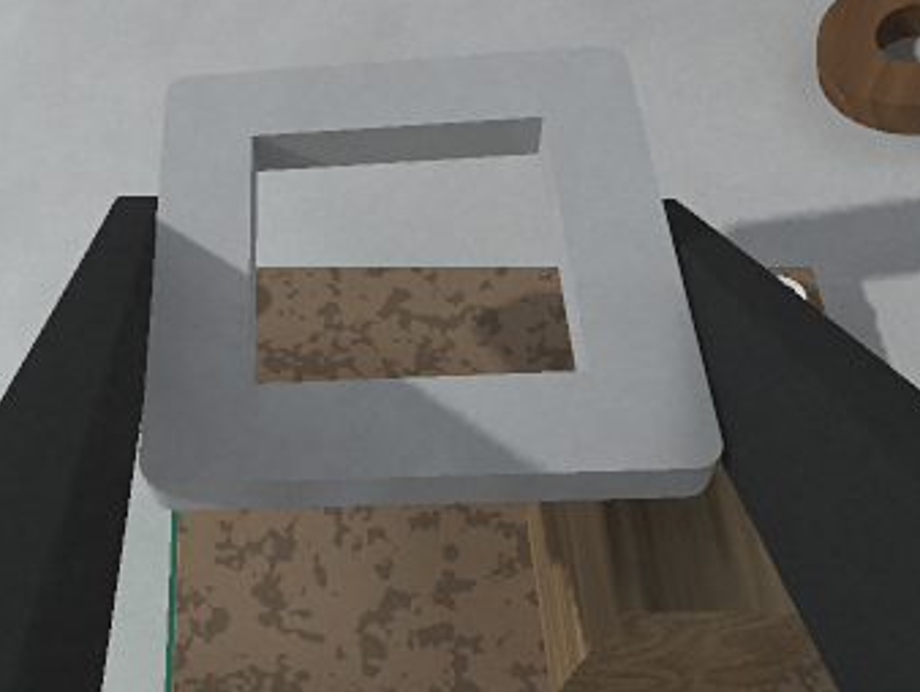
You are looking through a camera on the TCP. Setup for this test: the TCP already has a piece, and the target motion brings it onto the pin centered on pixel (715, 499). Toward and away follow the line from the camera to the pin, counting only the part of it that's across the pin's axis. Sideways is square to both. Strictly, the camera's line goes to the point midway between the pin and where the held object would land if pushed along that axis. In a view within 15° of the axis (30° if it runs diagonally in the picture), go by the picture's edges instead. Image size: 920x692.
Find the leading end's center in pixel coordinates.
[404, 276]
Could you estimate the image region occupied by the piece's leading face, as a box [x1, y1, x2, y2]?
[148, 82, 714, 512]
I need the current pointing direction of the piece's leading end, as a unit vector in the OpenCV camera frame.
[0.13, 0.60, 0.79]
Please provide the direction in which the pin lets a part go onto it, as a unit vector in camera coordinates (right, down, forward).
[0.03, 0.58, 0.82]
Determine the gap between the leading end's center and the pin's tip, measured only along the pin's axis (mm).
3
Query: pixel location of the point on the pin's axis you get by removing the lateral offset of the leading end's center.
[726, 484]
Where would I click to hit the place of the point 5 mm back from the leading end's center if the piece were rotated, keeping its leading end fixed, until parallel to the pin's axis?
[410, 247]
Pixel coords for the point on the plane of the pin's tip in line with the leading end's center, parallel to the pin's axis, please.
[401, 294]
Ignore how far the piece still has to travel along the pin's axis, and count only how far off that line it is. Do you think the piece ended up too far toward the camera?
No
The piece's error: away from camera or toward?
Away from the camera.
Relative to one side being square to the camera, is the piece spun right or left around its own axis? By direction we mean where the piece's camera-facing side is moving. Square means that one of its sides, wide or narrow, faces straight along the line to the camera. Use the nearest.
right
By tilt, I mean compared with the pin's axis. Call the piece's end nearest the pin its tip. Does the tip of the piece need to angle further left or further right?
Further left
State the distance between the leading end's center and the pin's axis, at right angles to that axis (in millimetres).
34
